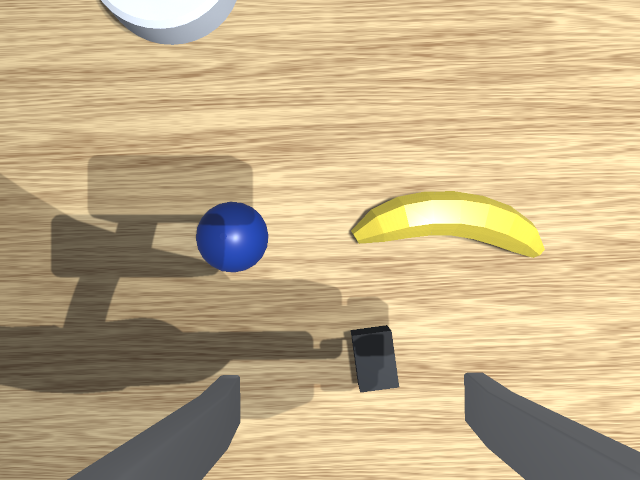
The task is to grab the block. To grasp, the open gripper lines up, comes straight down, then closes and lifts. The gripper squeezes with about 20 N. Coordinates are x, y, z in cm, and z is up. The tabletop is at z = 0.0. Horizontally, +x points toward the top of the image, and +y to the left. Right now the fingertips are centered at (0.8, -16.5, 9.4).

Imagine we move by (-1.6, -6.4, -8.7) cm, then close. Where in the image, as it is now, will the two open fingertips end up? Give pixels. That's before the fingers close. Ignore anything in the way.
(376, 363) and (512, 361)

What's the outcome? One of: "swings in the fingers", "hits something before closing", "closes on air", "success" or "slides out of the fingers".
hits something before closing

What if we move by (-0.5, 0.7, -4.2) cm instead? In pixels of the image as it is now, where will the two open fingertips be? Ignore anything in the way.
(247, 372) and (416, 370)

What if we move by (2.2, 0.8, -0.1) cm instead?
(219, 338) and (441, 336)

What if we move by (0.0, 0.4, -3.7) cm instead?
(249, 365) and (424, 363)

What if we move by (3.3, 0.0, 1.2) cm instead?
(232, 319) and (478, 316)

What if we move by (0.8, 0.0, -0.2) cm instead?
(241, 374) and (462, 372)

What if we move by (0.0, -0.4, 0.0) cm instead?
(251, 398) and (475, 396)

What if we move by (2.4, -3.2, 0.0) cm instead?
(325, 335) and (550, 333)

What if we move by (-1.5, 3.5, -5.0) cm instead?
(195, 386) and (357, 384)
